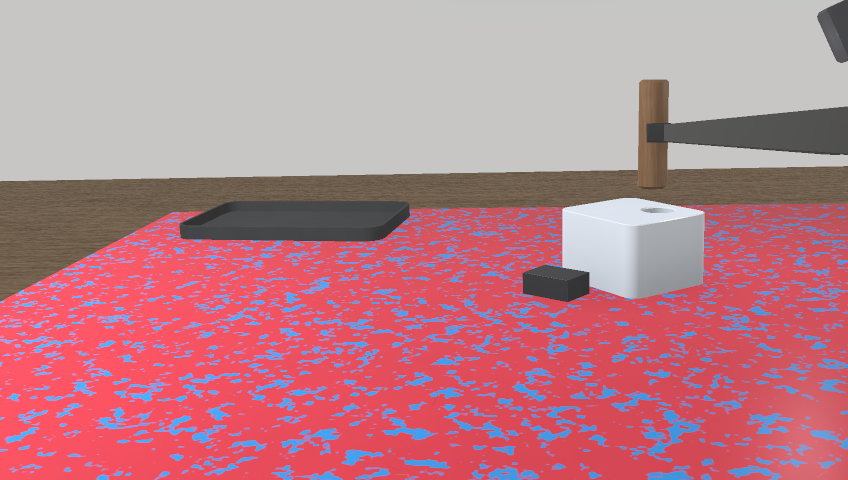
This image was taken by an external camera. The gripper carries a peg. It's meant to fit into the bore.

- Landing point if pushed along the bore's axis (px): (651, 211)
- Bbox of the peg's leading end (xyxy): [640, 186, 664, 189]
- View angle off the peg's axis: 83°
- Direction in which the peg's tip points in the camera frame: [0.02, 0.99, 0.16]
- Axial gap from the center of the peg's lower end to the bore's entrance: 14.7 mm
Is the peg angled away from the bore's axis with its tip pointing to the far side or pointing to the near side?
Near side
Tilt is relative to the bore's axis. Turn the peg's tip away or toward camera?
away
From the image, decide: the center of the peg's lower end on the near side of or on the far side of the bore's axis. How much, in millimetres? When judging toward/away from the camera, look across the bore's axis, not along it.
Unclear from this view: somewhere between 15.0 mm to the near side and 1.0 mm to the near side. I'd look again from closer, or from another side.
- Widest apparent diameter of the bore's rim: 33 px
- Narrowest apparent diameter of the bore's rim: 6 px
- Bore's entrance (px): (658, 209)
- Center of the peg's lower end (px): (652, 188)
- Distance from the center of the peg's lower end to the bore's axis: 6.1 mm
